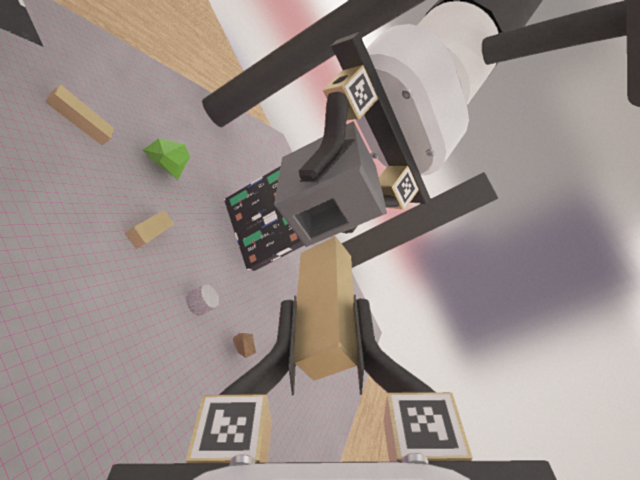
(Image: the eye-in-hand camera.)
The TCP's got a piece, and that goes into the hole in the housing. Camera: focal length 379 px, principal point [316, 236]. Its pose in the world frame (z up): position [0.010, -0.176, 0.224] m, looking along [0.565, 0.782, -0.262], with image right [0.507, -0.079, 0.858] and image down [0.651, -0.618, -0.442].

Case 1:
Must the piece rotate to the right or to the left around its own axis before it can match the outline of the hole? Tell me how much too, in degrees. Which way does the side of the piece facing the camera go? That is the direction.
right, 4°
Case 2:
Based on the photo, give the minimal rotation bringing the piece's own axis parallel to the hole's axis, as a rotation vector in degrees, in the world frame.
[1, 0, 3]
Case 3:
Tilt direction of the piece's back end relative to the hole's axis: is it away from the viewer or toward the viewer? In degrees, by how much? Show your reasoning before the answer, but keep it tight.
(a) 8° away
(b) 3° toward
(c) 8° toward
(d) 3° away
Tip at [325, 253]
50 mm back along its center line: [325, 356]
If it were straight, that would be at [327, 360]
The difference has a component of 4.3 px toward the viewer
At about 1.86 px/mm, that's 4.3 / 1.86 = 2.3 mm
Its back end leans asin(2.3 / 50) = 3° that way, so its tip points away from the viewer
So: b
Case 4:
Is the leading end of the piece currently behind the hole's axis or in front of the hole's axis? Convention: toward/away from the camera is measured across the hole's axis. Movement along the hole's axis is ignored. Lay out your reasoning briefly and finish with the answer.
Tip at [325, 253], hole at [321, 219]
Gap along the axis ≈ 21.0 mm
Pushed straight in, it lands at [325, 222]
Its miss has a component of 2.8 px away from the viewer
Scale that way ≈ 1.76 px/mm
Offset = 2.8 / 1.76 = 1.6 mm
So: behind
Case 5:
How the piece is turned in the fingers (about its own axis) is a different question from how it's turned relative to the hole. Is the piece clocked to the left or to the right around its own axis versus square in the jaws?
left
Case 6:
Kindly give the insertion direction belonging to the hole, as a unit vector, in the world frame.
[0.03, 1.00, 0.08]
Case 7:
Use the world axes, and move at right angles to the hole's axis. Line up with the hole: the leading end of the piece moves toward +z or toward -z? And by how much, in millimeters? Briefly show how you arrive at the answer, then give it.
Move to the right ≈ -1.7 mm, along [0.49, -0.09, 0.87]
Move away from the viewer ≈ -1.6 mm, along [0.87, 0.01, -0.49]
z: -1.7 × 0.87 + -1.6 × -0.49 = -0.7 mm
So: -z, 0.7 mm
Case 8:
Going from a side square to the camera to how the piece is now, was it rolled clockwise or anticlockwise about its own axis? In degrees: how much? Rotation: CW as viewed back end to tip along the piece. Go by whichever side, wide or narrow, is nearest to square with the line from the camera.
anticlockwise, 32°
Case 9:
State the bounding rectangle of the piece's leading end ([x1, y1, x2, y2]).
[303, 236, 348, 269]
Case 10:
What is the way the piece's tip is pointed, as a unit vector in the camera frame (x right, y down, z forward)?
[0.02, -0.59, 0.80]
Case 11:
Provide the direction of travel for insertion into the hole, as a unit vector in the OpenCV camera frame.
[0.01, -0.63, 0.78]
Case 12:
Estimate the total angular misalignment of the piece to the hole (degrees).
3°
